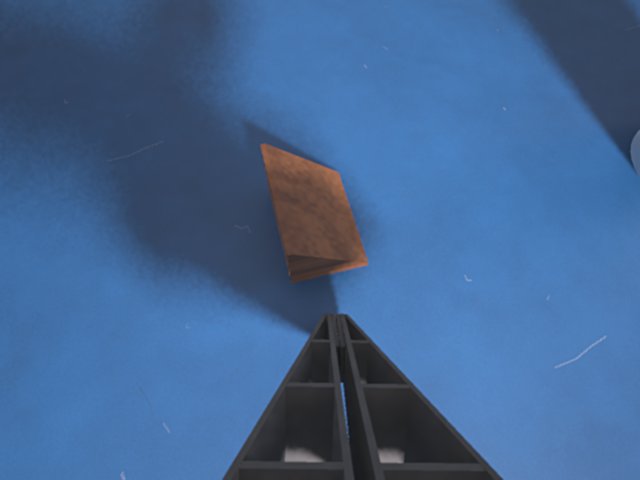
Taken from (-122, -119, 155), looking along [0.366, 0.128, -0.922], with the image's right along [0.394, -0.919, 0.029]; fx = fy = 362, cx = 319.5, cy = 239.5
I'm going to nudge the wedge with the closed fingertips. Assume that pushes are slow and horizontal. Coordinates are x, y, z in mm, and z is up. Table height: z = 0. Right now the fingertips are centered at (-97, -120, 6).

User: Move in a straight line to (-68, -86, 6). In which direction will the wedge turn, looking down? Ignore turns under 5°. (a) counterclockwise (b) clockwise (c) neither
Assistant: b

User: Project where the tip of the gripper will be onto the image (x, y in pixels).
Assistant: (289, 240)
